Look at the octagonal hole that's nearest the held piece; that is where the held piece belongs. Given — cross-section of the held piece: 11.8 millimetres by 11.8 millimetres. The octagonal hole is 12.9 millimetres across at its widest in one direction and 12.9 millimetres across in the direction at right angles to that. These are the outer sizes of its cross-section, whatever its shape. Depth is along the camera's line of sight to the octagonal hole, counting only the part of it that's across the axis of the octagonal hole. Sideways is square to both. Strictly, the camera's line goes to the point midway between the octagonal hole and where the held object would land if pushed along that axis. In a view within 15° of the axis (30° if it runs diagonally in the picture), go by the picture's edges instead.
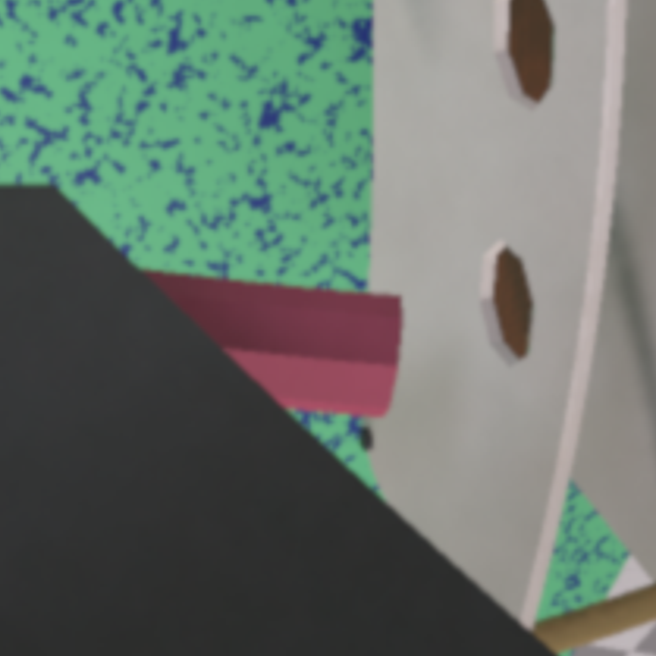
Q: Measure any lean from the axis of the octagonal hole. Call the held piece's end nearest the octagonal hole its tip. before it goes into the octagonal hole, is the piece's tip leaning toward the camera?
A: yes
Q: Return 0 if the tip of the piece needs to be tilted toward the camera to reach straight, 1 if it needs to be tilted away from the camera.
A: 1
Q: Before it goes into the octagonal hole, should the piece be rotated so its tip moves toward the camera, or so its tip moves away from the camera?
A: It should be rotated so its tip moves away from the camera.
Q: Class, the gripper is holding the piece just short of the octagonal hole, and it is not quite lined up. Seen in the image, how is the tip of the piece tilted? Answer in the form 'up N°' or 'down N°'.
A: down 15°
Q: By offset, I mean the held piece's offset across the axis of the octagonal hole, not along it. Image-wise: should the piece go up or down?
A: Up
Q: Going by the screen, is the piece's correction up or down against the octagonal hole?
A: The correction is up on the screen.
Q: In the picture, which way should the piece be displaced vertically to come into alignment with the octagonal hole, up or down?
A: Up
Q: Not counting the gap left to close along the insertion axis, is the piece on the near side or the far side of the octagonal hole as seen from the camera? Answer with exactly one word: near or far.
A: near
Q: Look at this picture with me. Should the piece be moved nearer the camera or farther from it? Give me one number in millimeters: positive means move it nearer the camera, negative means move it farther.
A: -1 mm
